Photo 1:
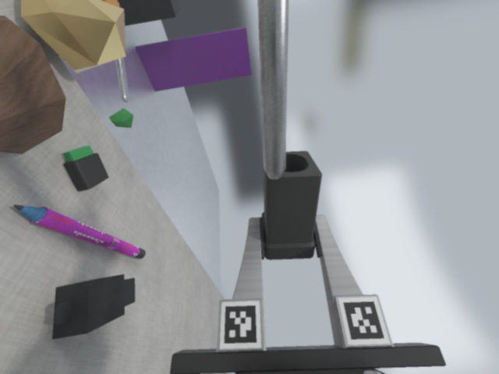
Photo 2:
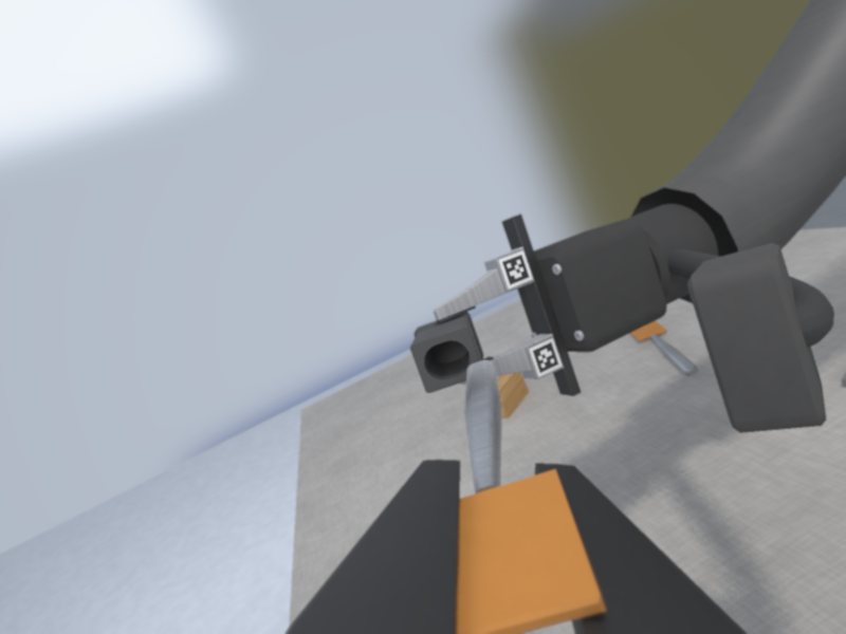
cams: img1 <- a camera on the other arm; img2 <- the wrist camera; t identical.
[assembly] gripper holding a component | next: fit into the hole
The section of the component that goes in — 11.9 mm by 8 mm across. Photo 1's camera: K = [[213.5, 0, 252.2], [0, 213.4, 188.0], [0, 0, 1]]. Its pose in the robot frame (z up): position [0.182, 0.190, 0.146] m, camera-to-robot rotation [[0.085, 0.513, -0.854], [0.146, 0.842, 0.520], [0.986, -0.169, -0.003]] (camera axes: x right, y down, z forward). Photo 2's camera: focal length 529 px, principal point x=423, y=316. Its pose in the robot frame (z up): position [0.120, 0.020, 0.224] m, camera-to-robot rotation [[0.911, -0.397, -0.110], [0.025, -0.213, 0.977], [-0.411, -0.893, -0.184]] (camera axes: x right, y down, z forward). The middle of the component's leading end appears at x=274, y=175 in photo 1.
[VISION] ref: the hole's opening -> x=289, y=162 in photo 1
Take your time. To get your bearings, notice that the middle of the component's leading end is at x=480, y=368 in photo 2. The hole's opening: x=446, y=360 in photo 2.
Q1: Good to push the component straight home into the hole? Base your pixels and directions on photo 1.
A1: Not yet. Shift the component 6 mm right and 13 mm farther from the camera. Then guide it straight in.
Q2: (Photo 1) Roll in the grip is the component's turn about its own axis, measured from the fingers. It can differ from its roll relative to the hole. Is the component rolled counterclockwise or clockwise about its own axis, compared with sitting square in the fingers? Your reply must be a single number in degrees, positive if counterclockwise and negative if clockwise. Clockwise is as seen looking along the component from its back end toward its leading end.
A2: 21
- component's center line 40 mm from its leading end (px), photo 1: x=273, y=54
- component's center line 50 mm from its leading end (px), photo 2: x=482, y=406
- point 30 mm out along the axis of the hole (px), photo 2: x=445, y=377
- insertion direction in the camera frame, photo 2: [0.07, -0.12, 0.99]
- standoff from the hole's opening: 0 mm
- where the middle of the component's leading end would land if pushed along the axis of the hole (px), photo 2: x=480, y=368
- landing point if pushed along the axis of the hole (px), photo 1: x=274, y=175
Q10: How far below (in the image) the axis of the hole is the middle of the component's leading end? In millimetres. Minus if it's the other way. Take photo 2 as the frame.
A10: 3
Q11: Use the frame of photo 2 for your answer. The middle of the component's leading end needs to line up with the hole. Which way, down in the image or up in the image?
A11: up
